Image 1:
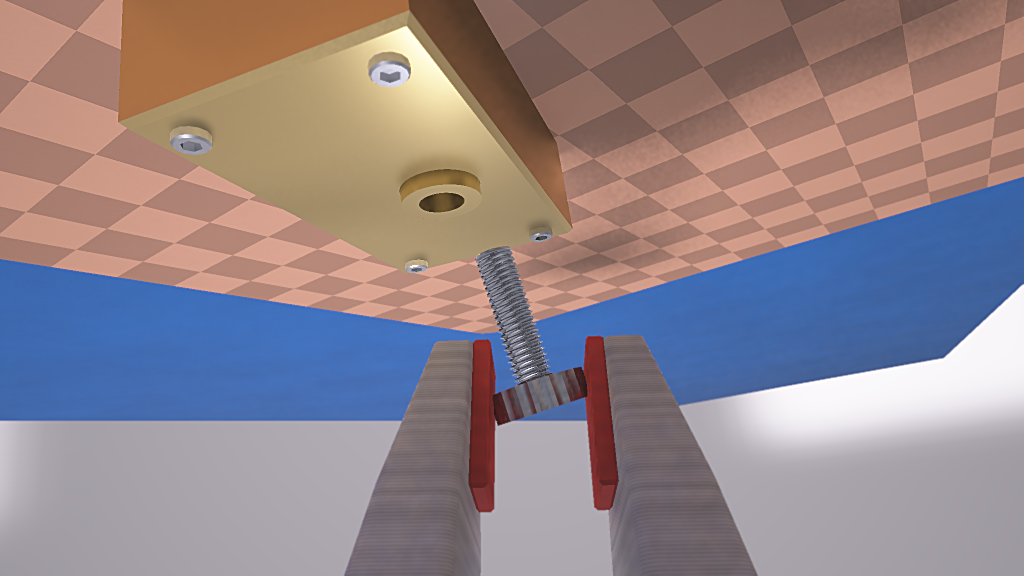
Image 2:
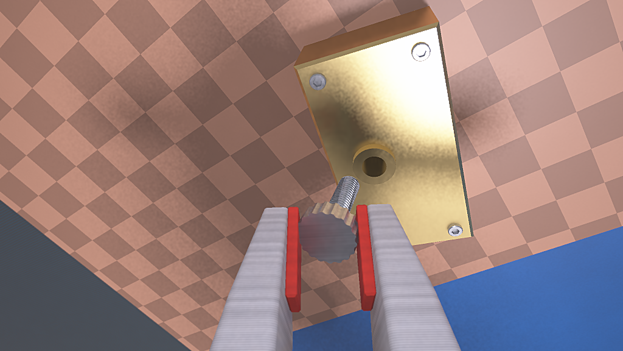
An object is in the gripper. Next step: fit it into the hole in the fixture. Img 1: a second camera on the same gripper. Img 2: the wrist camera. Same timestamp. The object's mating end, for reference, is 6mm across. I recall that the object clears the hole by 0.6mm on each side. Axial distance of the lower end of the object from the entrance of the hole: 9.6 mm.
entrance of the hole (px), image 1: (441, 202)
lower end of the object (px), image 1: (492, 252)
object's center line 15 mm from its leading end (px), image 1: (523, 345)
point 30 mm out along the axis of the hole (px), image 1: (464, 391)
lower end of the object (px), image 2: (349, 184)
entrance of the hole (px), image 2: (374, 166)
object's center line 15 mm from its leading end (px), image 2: (336, 214)
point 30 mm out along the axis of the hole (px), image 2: (374, 235)
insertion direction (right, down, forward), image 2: [0.14, -0.55, 0.82]
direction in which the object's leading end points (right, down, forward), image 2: [0.31, -0.47, 0.83]
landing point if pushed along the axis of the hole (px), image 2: (351, 166)
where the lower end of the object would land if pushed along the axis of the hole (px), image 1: (484, 196)
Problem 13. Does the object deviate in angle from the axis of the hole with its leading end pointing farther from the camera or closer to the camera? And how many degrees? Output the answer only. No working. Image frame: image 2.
5° farther
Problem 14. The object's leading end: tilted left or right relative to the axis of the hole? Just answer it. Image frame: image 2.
right
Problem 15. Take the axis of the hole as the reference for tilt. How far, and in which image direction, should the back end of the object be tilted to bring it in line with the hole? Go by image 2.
10° to the right
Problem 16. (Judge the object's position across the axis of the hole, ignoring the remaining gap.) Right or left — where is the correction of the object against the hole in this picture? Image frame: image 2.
Right
